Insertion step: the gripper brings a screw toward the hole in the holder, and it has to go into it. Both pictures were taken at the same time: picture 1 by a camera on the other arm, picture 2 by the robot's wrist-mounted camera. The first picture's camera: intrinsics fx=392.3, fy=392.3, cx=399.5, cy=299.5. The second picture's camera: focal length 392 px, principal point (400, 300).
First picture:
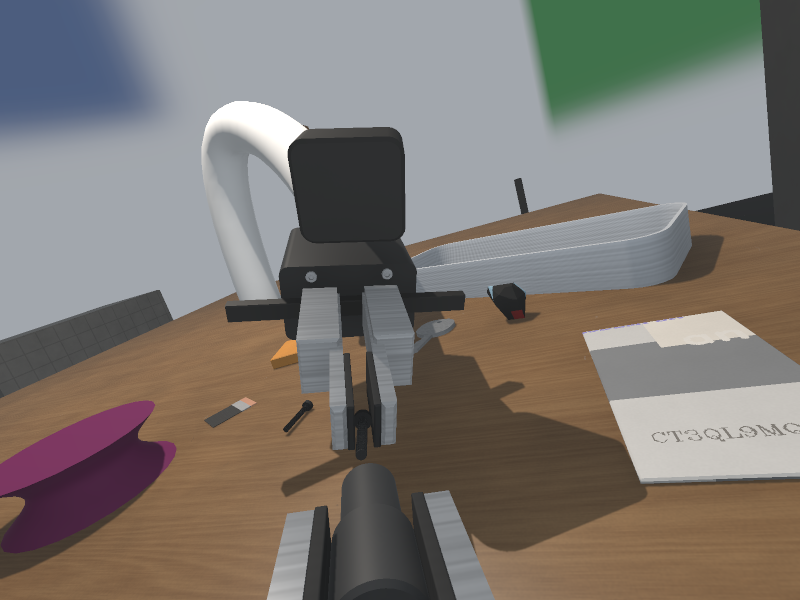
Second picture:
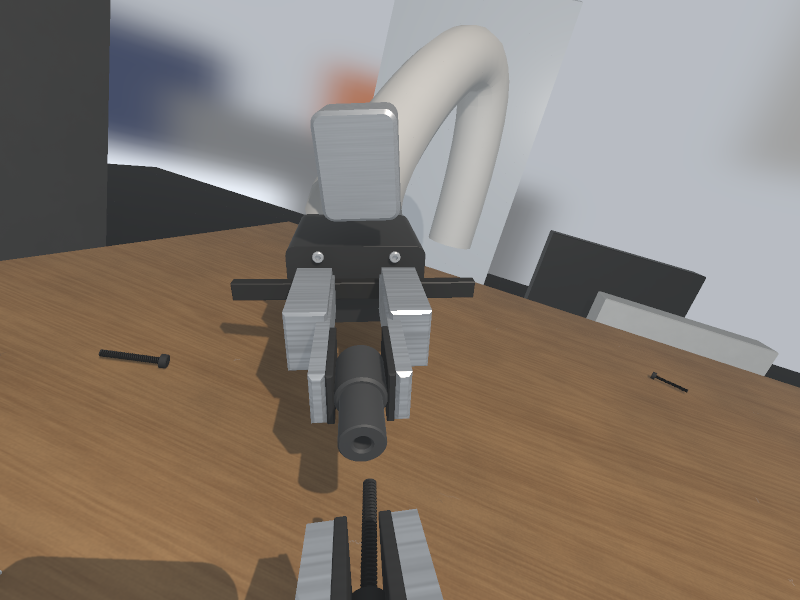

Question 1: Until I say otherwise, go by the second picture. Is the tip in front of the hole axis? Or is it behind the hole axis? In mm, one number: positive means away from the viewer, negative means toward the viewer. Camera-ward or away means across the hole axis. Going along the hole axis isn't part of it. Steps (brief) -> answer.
The second picture: tip at (369, 482), hole at (362, 444)
The first picture: tip at (361, 455), hole at (368, 487)
Let g be the gap along the axis, d the offset away from the second picture's camera, and s the offset to the right in the second picture
s ≈ 1.3 mm
In the second picture it looks 7.6 mm out along the axis: 0.72 g + 0.7 d - 0.01 s = 7.6
In the first picture it looks 7.6 mm out along the axis: 0.54 g - 0.84 d + 0.03 s = 7.6
Solving: g = 11.9 mm, d = -1.4 mm
Answer: -1.4
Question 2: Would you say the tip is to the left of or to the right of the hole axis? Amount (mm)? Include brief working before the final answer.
Tip at (369, 482), hole at (362, 444)
Gap along the axis ≈ 12.0 mm
Pushed straight in, it lands at (367, 440)
Its miss has a component of 5.3 px to the right
Scale that way ≈ 4.17 px/mm
Offset = 5.3 / 4.17 = 1.3 mm
Answer: right, 1.3 mm
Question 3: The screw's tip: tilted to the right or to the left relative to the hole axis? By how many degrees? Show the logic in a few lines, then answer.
Tip at (369, 482)
20 mm back along its center line: (368, 586)
If it were straight, that would be at (374, 583)
The difference has a component of 6.1 px to the left
At about 6.0 px/mm, that's 6.1 / 6.0 = 1.0 mm
Its tail end leans asin(1.0 / 20) = 3° that way, so its tip points to the right
Answer: right, 3°
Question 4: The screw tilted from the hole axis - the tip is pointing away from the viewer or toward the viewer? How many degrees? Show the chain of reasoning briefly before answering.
If it were straight, the screw would be seen about 51° from end-on
It's seen about 52° from end-on
Its tail end leans 52 - 51 = 1° away from the viewer, so its tip points toward the viewer
Answer: toward, 1°
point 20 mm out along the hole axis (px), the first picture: (365, 444)
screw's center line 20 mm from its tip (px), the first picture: (362, 423)
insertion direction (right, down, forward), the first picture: [0.13, 0.12, -0.98]
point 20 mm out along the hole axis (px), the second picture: (365, 522)
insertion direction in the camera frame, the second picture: [-0.11, -0.43, 0.89]
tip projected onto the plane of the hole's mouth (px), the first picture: (362, 482)
